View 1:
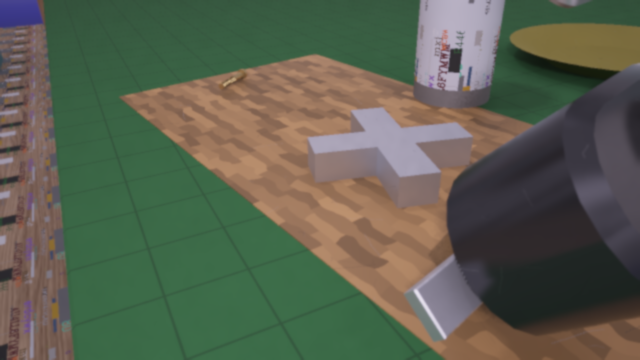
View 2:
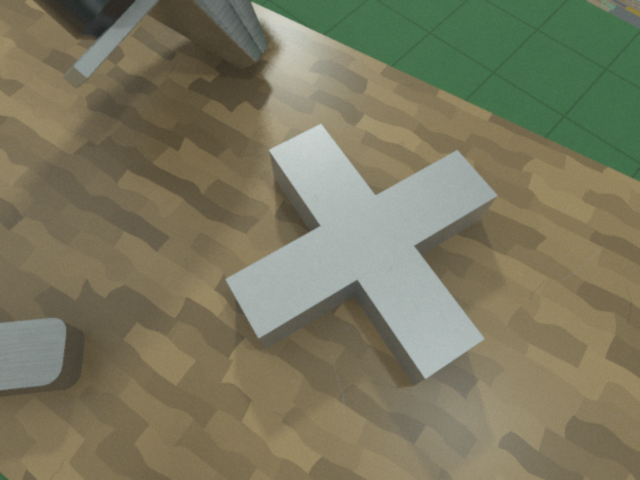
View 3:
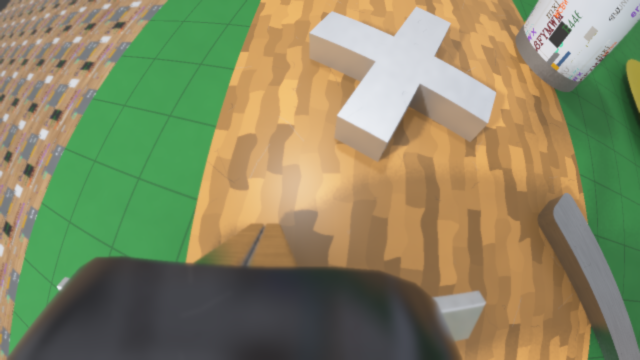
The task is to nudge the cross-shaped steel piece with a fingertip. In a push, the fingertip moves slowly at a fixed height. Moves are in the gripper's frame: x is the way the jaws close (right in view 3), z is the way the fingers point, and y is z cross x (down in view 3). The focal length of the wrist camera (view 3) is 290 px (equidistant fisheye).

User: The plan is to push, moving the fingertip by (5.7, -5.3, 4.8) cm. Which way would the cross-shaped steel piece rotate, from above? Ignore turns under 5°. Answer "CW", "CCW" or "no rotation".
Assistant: no rotation
